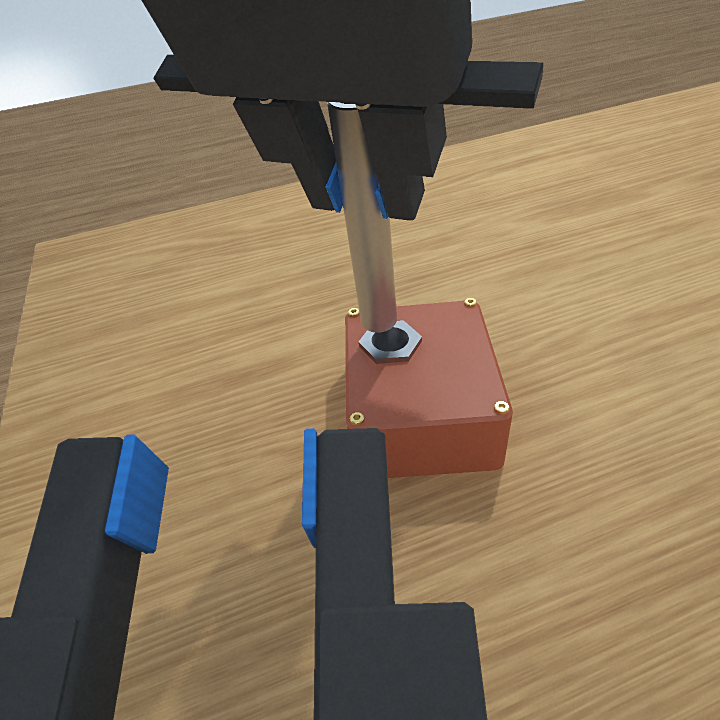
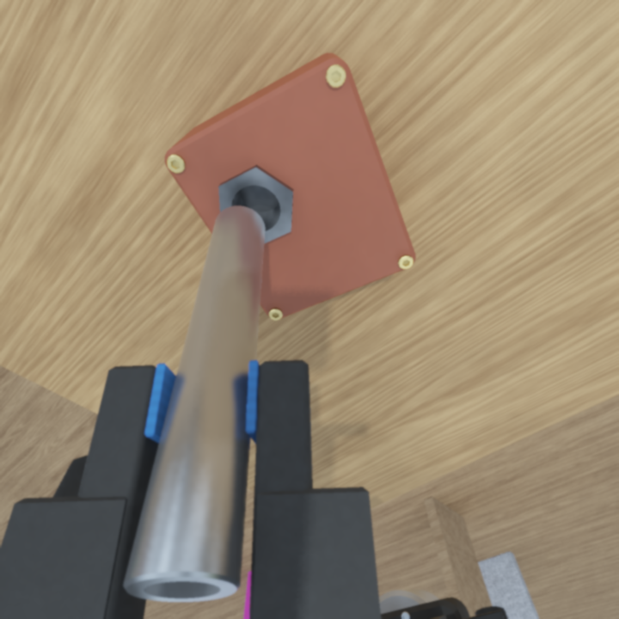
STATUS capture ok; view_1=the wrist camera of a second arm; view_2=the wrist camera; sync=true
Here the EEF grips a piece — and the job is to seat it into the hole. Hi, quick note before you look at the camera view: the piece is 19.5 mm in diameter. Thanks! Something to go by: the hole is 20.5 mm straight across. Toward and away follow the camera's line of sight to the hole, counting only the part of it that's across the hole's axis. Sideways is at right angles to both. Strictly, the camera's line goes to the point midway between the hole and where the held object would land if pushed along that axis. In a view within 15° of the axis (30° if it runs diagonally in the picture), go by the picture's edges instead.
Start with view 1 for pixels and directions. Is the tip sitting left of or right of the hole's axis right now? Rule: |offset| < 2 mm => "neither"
left
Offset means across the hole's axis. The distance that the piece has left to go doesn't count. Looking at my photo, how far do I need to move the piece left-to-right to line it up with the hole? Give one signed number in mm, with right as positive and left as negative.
+5.3 mm
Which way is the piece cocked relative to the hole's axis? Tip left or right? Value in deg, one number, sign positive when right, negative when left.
+1
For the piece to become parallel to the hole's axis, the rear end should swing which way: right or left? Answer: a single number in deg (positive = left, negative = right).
-1
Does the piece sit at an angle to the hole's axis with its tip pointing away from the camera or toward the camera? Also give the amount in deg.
away, 8 degrees
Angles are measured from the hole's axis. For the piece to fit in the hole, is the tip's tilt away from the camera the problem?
Yes
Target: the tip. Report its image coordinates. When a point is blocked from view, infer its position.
(378, 318)
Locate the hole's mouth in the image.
(390, 339)
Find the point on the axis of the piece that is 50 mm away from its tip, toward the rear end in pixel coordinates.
(370, 243)
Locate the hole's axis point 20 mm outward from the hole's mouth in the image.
(388, 310)
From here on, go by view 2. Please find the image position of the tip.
(240, 228)
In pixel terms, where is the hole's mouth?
(256, 209)
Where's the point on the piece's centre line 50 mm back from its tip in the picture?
(225, 318)
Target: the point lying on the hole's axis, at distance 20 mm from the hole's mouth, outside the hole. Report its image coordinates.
(250, 229)
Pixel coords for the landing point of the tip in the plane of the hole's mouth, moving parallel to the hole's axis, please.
(244, 214)
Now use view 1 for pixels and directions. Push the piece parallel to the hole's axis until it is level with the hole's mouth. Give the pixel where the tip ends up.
(380, 339)
